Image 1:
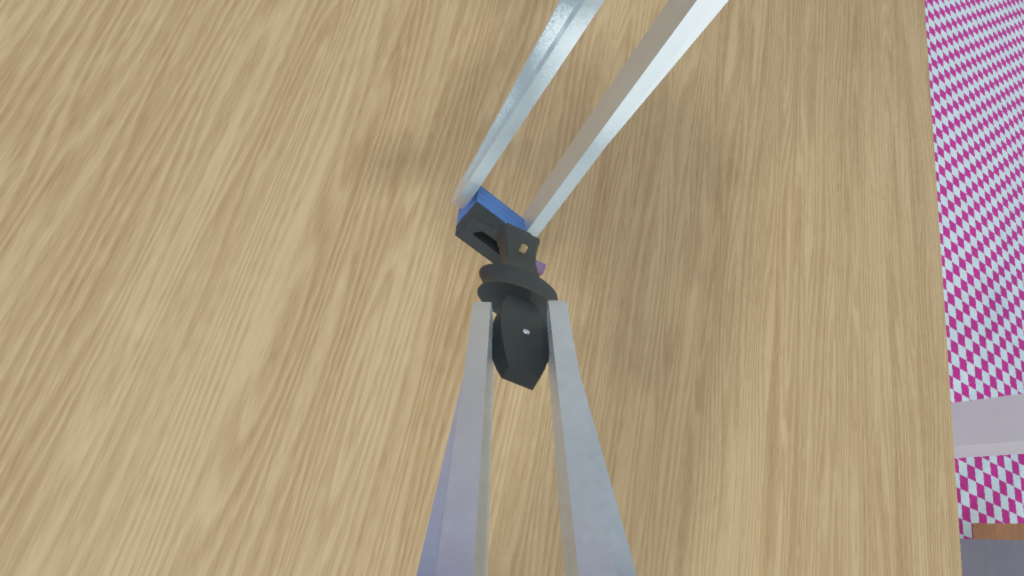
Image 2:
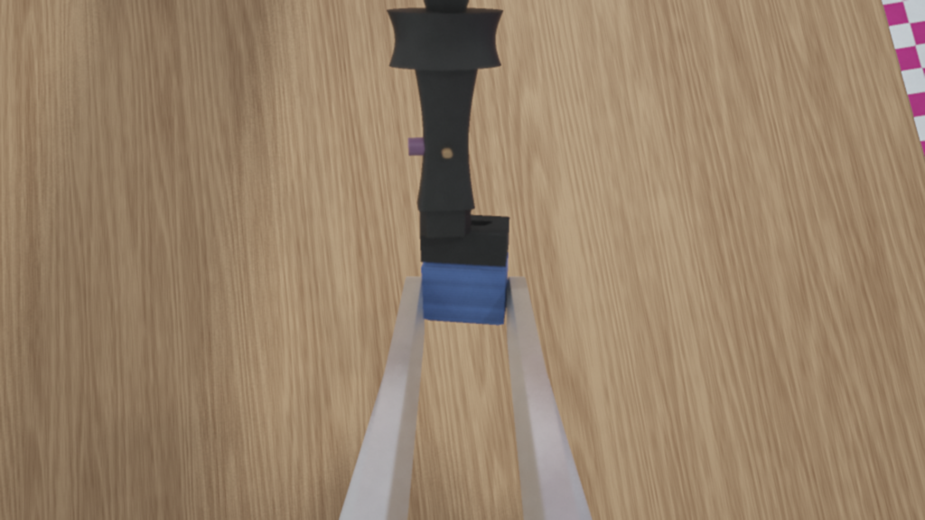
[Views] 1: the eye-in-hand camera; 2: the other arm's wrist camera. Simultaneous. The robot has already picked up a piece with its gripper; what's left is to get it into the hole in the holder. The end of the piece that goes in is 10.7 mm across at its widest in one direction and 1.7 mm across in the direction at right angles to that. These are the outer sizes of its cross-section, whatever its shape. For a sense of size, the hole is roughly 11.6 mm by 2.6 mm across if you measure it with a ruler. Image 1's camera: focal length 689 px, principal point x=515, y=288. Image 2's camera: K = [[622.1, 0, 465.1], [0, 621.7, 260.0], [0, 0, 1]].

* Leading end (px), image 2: x=445, y=235
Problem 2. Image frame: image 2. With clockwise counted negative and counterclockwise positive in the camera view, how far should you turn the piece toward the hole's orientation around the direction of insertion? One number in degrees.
-14°
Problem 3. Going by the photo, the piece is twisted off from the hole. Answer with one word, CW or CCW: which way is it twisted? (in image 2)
CCW
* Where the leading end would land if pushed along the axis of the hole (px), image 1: x=517, y=229
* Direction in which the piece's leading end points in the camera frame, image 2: [-0.01, 0.88, 0.47]
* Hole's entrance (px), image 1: x=491, y=242
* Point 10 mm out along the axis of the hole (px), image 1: x=490, y=258
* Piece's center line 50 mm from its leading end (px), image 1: x=519, y=319
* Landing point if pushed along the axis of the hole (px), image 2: x=445, y=237
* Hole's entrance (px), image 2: x=465, y=222
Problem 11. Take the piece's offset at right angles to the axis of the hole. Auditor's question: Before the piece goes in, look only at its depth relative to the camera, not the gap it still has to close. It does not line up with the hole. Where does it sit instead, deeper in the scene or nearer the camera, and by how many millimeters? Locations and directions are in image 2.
Nearer the camera, 7 mm
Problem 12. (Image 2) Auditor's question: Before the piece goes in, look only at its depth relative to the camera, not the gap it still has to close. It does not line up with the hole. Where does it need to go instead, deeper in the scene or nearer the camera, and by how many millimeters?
Deeper in the scene, 7 mm
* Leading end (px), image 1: x=517, y=230
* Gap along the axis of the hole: 0 mm
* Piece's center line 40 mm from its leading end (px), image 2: x=445, y=32
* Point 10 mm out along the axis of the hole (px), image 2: x=465, y=179
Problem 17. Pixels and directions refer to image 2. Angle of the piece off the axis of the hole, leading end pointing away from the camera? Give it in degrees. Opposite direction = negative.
0
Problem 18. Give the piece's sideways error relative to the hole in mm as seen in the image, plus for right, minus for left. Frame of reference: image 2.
-4 mm
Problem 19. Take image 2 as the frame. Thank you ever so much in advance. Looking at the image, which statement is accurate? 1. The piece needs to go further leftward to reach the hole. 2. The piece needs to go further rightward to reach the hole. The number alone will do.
2
